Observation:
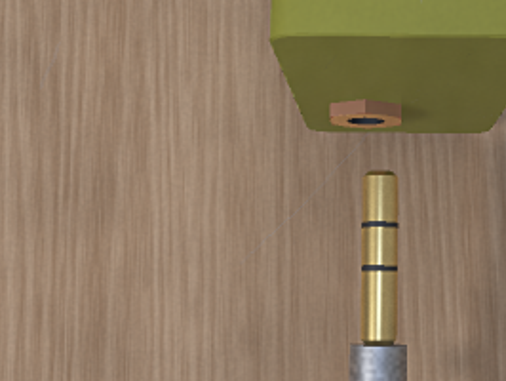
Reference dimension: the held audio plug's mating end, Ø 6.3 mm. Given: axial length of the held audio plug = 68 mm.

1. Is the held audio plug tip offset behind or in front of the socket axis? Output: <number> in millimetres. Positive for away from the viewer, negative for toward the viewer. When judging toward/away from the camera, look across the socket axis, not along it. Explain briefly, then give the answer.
Tip at (380, 172), socket at (365, 121)
Gap along the axis ≈ 8.2 mm
Pushed straight in, it lands at (381, 126)
Its miss has a component of 5.3 px away from the viewer
Scale that way ≈ 1.08 px/mm
Offset = 5.3 / 1.08 = 4.9 mm
So: +4.9
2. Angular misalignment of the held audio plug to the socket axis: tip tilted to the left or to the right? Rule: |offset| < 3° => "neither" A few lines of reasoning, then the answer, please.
Tip at (380, 172)
30 mm back along its center line: (378, 345)
If it were straight, that would be at (378, 345)
The difference has a component of 0.0 px to the left
At about 5.81 px/mm, that's 0.0 / 5.81 = 0.0 mm
Its back end leans asin(0.0 / 30) = 0° that way
So: neither
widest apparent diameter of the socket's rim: 38 px
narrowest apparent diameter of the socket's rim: 7 px
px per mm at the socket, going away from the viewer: 1.1
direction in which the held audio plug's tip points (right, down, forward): [0.01, -0.99, 0.17]
